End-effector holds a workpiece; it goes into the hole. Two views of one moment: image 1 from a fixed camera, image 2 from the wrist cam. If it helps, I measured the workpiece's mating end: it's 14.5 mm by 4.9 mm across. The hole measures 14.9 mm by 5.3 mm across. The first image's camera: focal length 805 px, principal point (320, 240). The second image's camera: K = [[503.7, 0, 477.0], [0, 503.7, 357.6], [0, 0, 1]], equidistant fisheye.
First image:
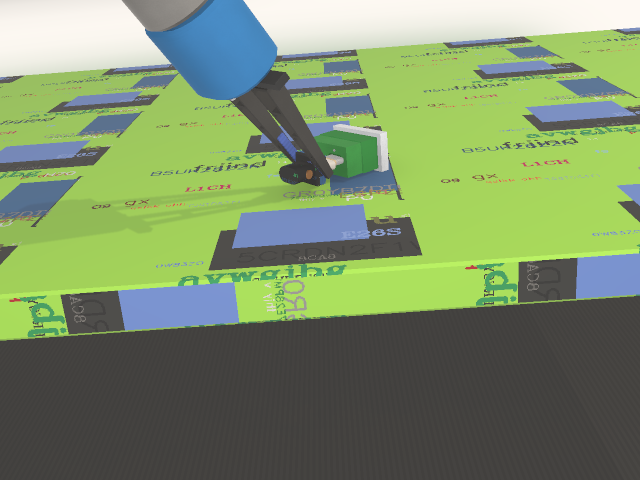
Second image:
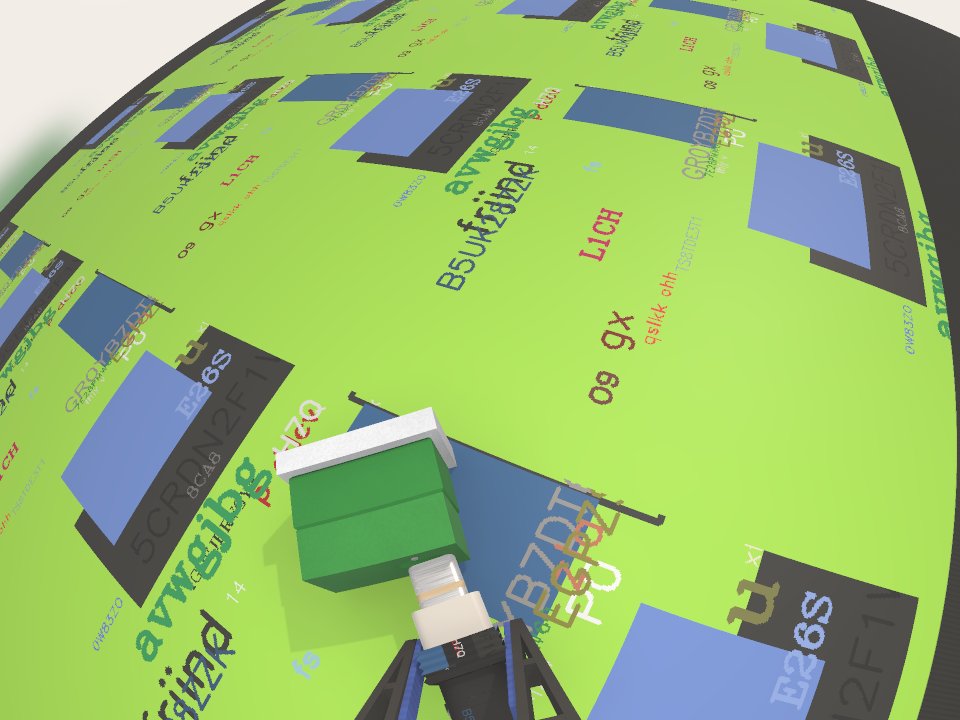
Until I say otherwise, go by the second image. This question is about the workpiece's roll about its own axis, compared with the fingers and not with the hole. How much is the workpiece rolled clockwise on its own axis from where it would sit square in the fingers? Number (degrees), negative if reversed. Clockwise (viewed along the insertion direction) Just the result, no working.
5

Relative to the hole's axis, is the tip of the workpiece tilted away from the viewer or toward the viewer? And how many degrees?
3 degrees away

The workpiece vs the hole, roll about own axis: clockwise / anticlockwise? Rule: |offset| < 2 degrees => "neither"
Clockwise

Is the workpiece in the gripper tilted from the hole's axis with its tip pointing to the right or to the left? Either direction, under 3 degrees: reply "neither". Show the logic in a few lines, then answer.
Tip at (430, 562)
30 mm back along its center line: (465, 656)
If it were straight, that would be at (455, 659)
The difference has a component of 9.9 px to the right
At about 3.62 px/mm, that's 9.9 / 3.62 = 2.7 mm
Its rear end leans asin(2.7 / 30) = 5° that way, so its tip points to the left
So: Left
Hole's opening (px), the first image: (334, 157)
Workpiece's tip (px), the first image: (336, 158)
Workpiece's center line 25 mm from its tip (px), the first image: (315, 166)
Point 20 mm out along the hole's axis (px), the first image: (315, 163)
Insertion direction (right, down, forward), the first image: [0.74, -0.30, 0.61]
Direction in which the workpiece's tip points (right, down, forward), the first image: [0.67, -0.29, 0.68]
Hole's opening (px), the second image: (419, 561)
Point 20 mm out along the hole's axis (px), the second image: (435, 626)
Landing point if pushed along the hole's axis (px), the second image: (430, 559)
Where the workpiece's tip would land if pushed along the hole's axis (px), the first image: (337, 158)

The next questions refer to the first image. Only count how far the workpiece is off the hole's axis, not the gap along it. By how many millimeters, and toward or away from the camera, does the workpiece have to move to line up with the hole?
2.8 mm away from the camera.
